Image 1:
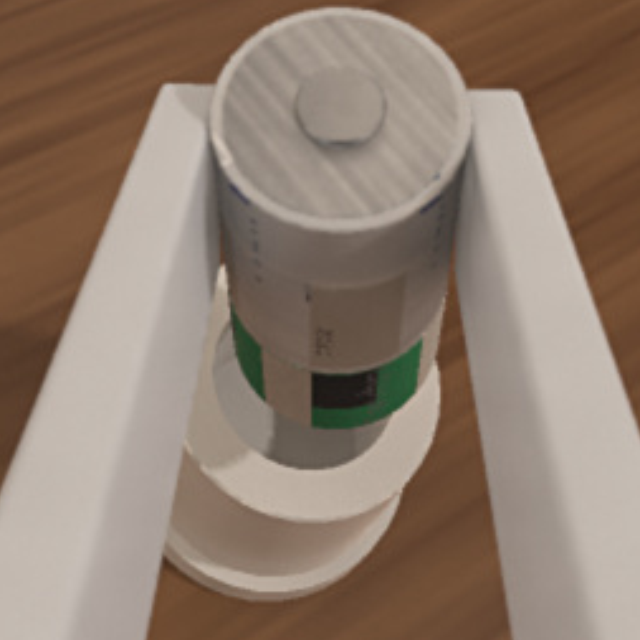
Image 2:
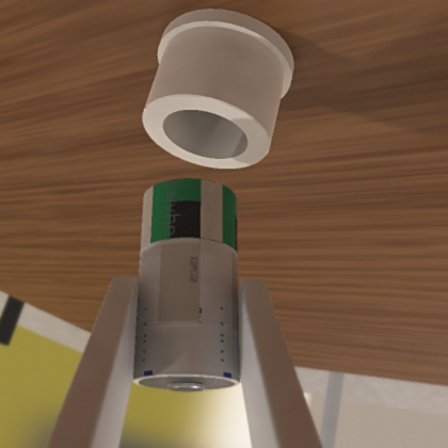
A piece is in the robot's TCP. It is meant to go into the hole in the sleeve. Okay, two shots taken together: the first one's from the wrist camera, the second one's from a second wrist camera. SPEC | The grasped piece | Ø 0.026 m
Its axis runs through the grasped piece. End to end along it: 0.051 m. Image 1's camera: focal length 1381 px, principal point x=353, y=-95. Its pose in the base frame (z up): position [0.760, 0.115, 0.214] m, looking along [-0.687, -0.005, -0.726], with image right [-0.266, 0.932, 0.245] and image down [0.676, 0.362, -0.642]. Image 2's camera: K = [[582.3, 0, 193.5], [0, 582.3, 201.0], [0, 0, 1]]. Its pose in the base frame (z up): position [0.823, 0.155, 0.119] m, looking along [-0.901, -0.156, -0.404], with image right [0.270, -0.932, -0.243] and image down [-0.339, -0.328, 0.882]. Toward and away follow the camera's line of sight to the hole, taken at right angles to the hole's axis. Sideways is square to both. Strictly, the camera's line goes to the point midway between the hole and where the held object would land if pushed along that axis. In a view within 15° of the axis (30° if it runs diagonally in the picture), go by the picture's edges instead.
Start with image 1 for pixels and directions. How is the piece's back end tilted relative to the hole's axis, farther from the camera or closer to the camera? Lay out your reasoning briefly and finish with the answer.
Tip at x=336, y=327
50 mm back along its center line: x=340, y=110
If it were straight, that would be at x=454, y=116
The difference has a component of 44.5 px closer to the camera
At about 8.17 px/mm, that's 44.5 / 8.17 = 5.4 mm
Its back end leans asin(5.4 / 50) = 6° that way, so its tip points farther from the camera
Answer: closer
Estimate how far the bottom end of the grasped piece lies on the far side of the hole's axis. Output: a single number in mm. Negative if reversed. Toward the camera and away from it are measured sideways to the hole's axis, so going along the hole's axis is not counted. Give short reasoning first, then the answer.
Image 1: tip at x=336, y=327, hole at x=306, y=373
Image 2: tip at x=190, y=198, hole at x=204, y=135
Let g be the gap along the axis, d the offset away from image 1's camera, and s the offset to the right in image 1
s ≈ 0.5 mm
In image 1 it looks 6.6 mm out along the axis: 0.43 g + 0.9 d = 6.6
In image 2 it looks 17.9 mm out along the axis: 0.86 g + 0.48 d - 0.17 s = 17.9
Solving: g = 22.9 mm, d = -3.6 mm
Answer: -3.6
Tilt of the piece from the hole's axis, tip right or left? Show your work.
Tip at x=336, y=327
50 mm back along its center line: x=340, y=110
If it were straight, that would be at x=454, y=116
The difference has a component of 101.0 px left
At about 10.1 px/mm, that's 101.0 / 10.1 = 10.0 mm
Its back end leans asin(10.0 / 50) = 12° that way, so its tip points right
Answer: right
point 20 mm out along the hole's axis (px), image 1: x=340, y=312
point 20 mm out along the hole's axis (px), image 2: x=188, y=193
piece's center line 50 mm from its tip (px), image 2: x=186, y=384
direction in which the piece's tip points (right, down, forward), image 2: [0.02, -0.91, 0.42]
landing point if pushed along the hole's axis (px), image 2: x=209, y=130
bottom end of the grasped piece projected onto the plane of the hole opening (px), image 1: x=297, y=397
